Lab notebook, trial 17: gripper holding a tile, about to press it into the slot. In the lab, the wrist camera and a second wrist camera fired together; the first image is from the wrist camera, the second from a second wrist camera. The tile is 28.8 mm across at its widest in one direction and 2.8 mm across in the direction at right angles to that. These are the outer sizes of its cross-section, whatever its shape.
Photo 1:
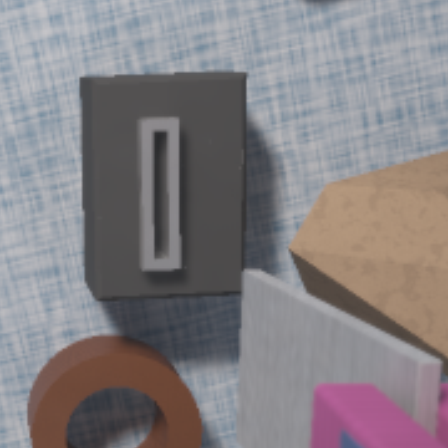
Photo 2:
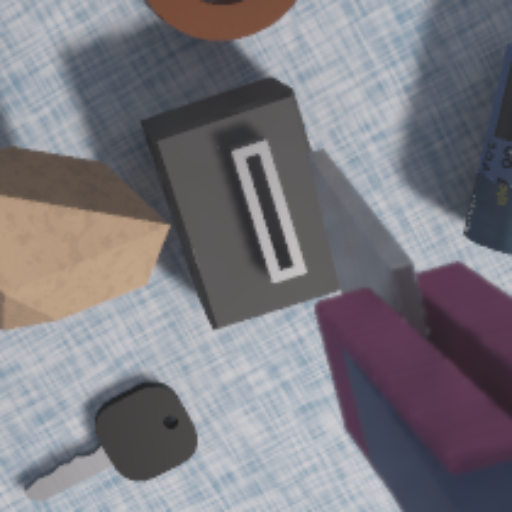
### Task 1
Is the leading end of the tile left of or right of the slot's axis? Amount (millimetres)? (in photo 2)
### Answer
6 mm left
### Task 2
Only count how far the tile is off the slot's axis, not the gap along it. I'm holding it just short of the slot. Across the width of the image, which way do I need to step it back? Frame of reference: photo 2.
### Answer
To the right.
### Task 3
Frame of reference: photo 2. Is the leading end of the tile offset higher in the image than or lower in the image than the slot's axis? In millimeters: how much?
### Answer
16 mm higher
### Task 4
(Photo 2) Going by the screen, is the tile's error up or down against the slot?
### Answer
The error is up on the screen.
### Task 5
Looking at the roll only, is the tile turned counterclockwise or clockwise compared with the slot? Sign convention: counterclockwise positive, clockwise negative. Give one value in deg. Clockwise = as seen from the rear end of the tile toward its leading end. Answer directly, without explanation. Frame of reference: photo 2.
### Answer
-2
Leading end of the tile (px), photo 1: (247, 355)
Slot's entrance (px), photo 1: (161, 195)
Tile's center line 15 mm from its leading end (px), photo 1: (284, 383)
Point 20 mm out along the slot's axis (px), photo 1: (179, 208)
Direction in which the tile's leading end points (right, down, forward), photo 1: [-0.12, -0.17, 0.98]
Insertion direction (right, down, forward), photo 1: [-0.03, -0.19, 0.98]
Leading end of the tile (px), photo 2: (334, 231)
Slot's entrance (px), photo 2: (269, 212)
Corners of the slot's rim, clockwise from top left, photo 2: (244, 157), (259, 153), (294, 266), (280, 271)
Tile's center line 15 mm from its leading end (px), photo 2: (354, 262)
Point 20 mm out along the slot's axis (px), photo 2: (290, 237)
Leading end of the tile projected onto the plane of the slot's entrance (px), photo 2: (247, 147)
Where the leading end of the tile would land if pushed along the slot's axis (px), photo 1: (163, 268)
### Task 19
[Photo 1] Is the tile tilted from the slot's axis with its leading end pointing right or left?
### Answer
Left
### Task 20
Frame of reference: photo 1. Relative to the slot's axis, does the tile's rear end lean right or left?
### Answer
Right
